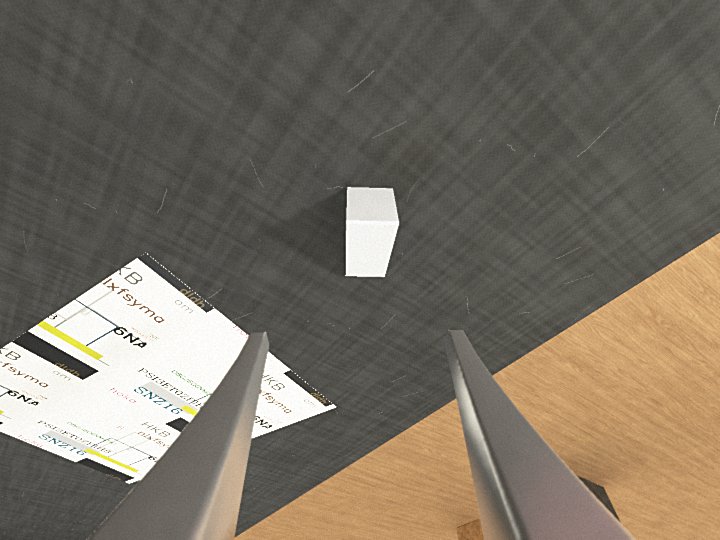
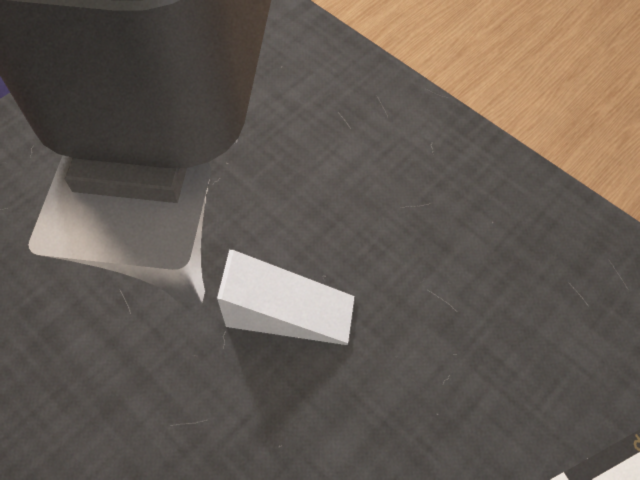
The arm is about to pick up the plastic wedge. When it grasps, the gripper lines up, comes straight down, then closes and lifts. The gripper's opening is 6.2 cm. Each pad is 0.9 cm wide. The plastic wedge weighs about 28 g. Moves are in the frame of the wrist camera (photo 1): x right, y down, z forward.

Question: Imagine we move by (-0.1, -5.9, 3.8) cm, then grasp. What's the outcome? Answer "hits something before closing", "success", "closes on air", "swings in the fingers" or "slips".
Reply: closes on air

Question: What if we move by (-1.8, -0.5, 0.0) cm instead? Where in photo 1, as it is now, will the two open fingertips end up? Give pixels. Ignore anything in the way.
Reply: (217, 325) and (395, 323)
